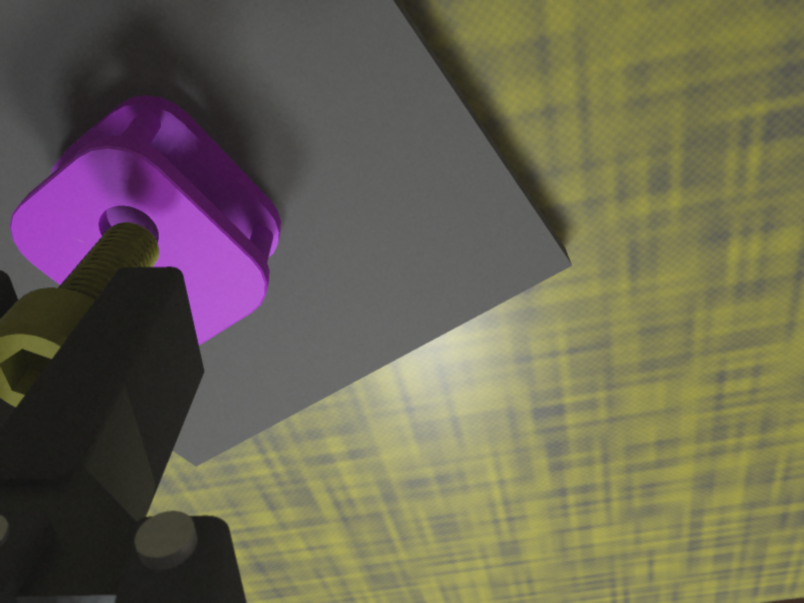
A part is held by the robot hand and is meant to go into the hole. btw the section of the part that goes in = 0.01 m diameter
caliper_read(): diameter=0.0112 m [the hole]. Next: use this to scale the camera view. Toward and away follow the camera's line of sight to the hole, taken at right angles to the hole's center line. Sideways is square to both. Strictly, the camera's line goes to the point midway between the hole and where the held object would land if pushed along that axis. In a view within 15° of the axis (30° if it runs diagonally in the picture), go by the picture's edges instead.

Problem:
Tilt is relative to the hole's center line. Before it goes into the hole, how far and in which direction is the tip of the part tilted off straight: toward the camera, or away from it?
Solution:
5° away from the camera
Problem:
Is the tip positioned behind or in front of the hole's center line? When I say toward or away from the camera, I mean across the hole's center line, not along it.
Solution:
In front
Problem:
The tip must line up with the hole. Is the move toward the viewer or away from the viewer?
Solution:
Away
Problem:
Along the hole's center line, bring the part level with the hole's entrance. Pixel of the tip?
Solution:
[145, 222]
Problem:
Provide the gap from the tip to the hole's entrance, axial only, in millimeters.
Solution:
8 mm
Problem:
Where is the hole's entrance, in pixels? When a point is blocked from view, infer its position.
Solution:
[128, 230]
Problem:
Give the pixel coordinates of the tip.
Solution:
[132, 245]
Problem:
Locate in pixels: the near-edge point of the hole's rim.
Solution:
[140, 210]
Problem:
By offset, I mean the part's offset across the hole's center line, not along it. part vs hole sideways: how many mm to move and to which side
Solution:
2 mm, left
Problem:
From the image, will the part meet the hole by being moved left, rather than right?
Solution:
Yes
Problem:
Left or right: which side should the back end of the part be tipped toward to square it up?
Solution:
Right
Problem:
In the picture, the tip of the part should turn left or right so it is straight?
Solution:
left
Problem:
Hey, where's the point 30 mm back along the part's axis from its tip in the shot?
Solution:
[60, 342]
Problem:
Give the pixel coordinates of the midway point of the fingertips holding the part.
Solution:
[80, 325]
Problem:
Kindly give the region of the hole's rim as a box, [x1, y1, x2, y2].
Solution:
[98, 205, 158, 255]
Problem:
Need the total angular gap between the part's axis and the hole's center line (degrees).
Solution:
6°
